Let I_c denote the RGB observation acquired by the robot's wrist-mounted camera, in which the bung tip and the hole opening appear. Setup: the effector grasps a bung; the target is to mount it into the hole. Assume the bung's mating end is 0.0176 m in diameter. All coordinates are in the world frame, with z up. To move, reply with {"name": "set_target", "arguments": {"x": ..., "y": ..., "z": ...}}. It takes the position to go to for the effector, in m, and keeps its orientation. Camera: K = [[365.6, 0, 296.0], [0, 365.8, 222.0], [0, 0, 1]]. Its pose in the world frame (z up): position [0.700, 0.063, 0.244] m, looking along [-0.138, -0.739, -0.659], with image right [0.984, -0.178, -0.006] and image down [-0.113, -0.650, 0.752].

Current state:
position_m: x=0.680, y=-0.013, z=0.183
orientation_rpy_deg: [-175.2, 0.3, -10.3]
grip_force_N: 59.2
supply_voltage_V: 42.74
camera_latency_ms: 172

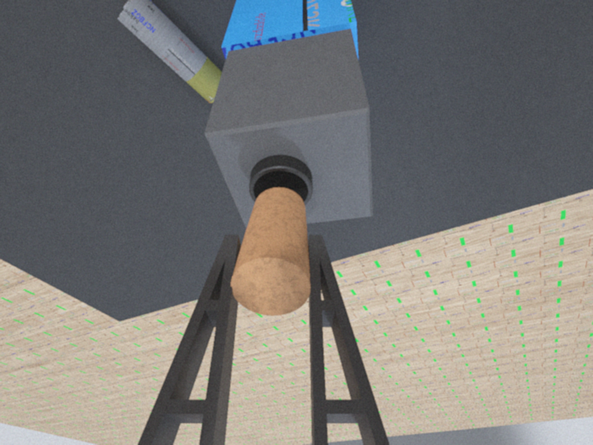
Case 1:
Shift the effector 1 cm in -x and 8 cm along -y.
{"name": "set_target", "arguments": {"x": 0.670, "y": -0.093, "z": 0.183}}
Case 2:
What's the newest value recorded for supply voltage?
42.74 V
